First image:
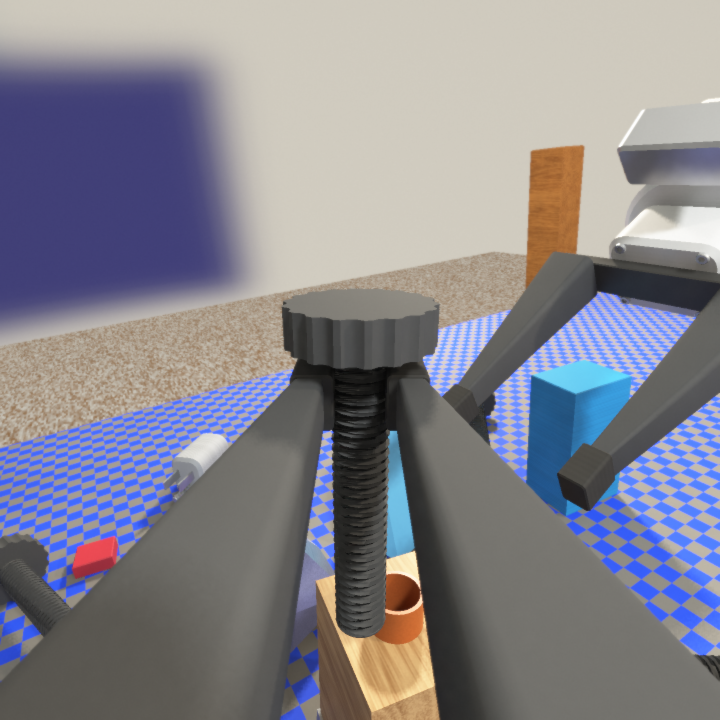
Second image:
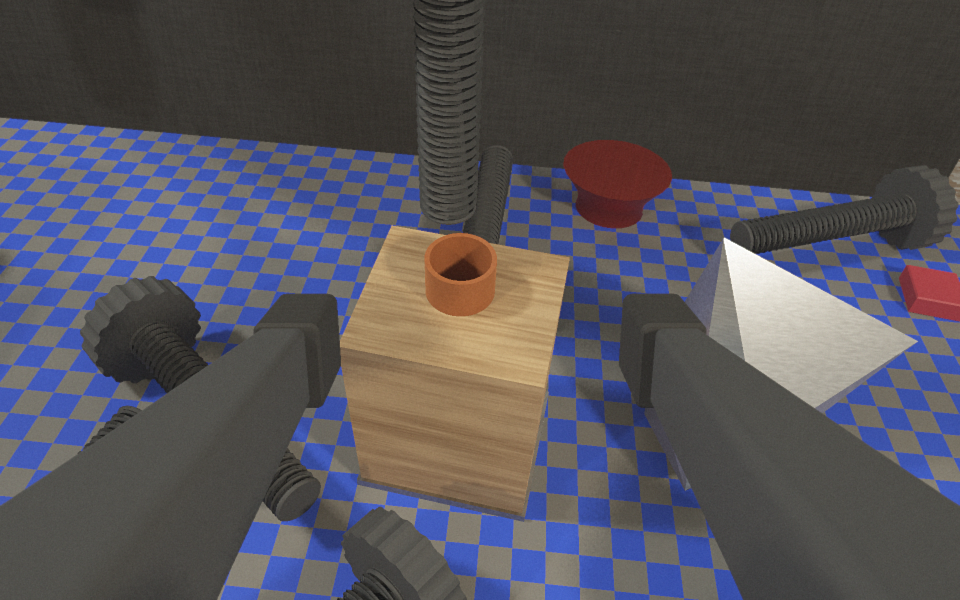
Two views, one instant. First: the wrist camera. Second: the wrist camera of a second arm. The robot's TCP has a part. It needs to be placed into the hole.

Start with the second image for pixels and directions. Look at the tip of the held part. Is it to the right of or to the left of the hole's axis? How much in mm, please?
3.5 mm left
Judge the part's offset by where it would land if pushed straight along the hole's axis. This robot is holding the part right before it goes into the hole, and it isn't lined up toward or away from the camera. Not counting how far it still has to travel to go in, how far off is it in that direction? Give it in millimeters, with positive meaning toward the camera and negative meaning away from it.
-17.4 mm
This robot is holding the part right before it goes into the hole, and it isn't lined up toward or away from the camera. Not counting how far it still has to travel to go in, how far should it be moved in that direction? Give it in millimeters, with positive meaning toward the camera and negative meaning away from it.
+17.4 mm
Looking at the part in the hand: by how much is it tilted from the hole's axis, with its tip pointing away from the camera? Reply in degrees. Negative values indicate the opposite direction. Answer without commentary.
0.0
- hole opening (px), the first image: (396, 591)
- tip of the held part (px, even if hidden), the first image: (360, 618)
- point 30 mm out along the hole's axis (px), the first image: (398, 516)
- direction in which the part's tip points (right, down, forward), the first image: [0.00, 0.95, 0.32]
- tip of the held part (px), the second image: (448, 207)
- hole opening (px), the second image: (460, 258)
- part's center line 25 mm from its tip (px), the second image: (448, 131)
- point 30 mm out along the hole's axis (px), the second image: (462, 166)
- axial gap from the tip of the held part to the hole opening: 2.3 mm
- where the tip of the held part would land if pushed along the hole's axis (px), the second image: (448, 213)
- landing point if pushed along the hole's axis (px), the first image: (360, 623)
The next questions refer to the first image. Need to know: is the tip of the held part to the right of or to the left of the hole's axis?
left
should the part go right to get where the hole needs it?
yes
